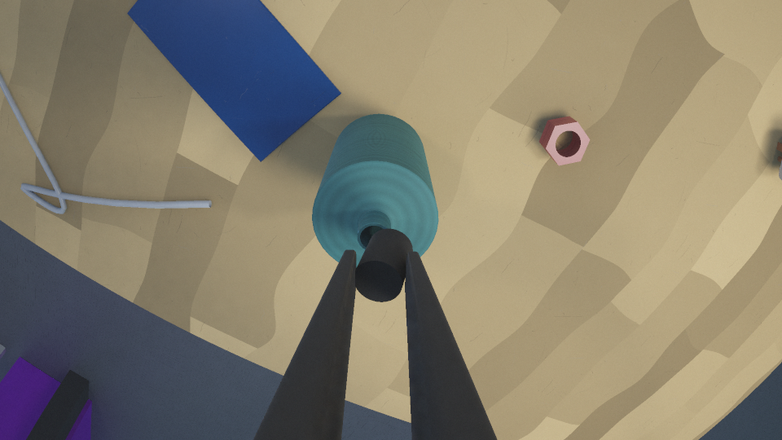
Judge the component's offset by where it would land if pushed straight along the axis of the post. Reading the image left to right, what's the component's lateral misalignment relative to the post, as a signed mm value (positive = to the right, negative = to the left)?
+7.0 mm
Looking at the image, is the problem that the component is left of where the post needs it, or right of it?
It's right of it.
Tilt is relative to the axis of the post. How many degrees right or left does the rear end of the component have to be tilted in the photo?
11° right.
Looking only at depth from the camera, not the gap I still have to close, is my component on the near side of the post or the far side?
It's on the far side.
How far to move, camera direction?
2.2 mm toward the camera.
